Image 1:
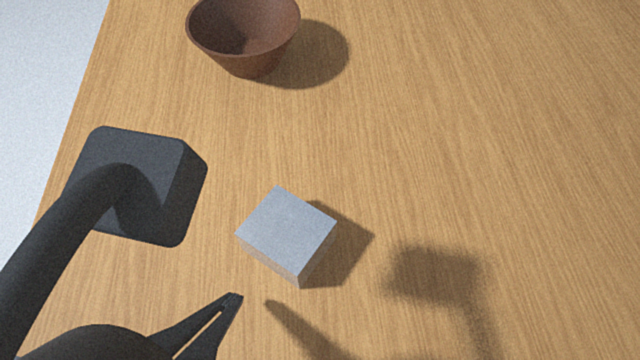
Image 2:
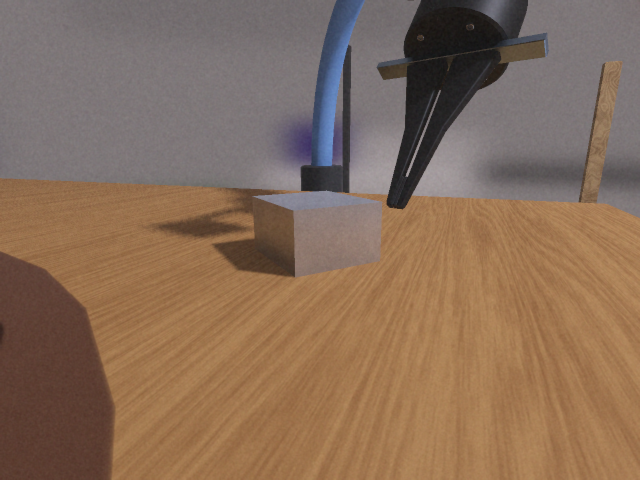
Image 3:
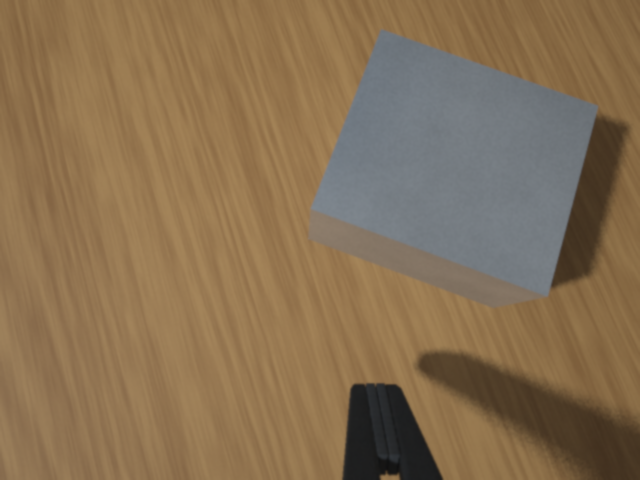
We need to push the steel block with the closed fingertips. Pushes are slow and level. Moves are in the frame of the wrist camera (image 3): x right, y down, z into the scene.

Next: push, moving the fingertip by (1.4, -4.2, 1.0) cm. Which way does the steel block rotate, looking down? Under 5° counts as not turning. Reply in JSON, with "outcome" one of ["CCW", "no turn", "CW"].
{"outcome": "no turn"}
